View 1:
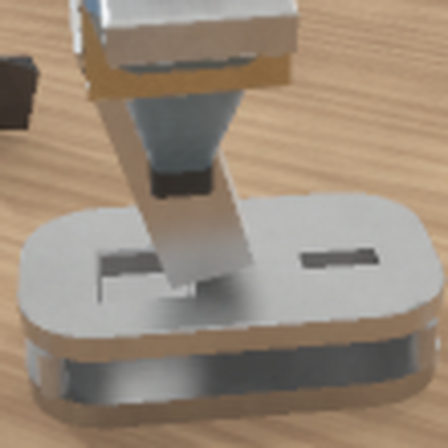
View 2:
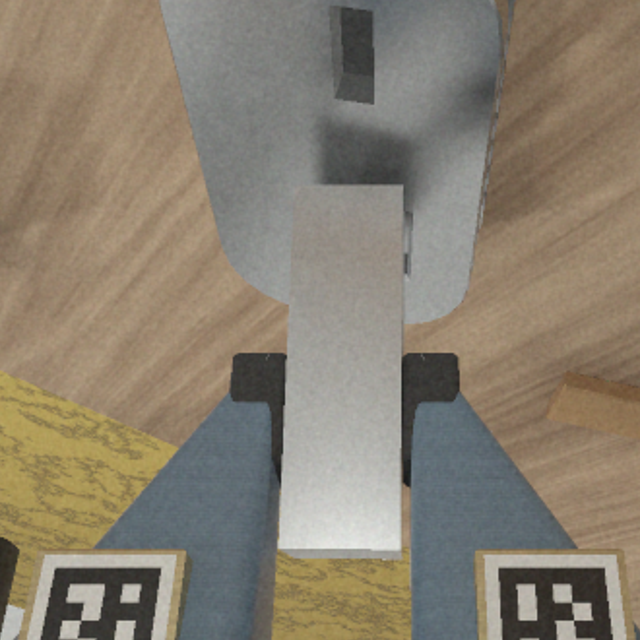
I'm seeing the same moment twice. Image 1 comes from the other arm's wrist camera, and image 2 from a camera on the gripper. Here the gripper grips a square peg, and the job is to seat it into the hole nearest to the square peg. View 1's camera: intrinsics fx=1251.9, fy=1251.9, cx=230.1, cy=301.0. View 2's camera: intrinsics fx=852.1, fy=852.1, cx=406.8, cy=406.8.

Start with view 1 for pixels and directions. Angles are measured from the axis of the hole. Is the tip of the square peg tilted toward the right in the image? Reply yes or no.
yes

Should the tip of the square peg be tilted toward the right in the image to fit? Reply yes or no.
no

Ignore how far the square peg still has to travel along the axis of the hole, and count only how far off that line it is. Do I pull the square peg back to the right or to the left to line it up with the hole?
left

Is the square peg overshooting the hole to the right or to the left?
right

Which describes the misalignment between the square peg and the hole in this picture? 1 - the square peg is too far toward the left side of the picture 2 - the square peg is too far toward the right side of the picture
2

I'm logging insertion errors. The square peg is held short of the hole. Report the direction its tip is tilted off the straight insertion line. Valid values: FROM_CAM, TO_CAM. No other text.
FROM_CAM
